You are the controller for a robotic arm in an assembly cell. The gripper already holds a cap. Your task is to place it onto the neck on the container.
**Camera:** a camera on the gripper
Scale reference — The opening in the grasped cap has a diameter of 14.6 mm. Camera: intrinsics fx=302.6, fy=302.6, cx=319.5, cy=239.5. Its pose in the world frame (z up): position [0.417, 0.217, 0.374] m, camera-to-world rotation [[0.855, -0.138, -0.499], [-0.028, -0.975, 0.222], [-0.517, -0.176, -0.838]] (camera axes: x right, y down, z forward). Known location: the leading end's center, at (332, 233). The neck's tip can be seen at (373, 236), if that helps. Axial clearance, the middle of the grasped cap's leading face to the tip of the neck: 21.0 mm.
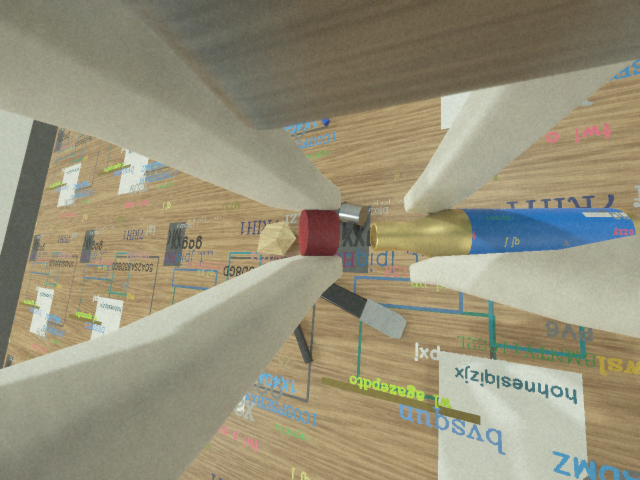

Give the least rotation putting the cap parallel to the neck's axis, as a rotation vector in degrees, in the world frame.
[0, -11, -1]
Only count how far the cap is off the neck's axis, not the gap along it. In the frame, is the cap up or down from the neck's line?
It's up from the line in the frame.
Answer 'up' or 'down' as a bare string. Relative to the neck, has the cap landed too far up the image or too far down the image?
up
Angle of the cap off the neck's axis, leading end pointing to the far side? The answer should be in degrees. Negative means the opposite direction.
11
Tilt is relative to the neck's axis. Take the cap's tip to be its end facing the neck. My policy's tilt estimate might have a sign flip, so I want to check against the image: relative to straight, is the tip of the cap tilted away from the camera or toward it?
The tip is tilted away from the camera.
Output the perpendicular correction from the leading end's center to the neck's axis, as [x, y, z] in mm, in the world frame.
[-8.0, 1.5, -11.4]
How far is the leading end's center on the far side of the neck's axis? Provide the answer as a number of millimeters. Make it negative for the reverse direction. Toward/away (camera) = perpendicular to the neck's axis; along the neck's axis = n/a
-14
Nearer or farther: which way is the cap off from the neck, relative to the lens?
Nearer
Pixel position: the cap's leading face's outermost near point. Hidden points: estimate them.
(340, 233)
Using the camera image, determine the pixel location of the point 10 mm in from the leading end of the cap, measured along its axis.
(310, 232)
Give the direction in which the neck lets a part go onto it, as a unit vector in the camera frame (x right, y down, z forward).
[1.00, -0.01, 0.07]
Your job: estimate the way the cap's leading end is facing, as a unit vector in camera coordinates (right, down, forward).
[0.96, 0.02, 0.26]
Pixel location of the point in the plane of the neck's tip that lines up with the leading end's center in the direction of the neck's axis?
(381, 232)
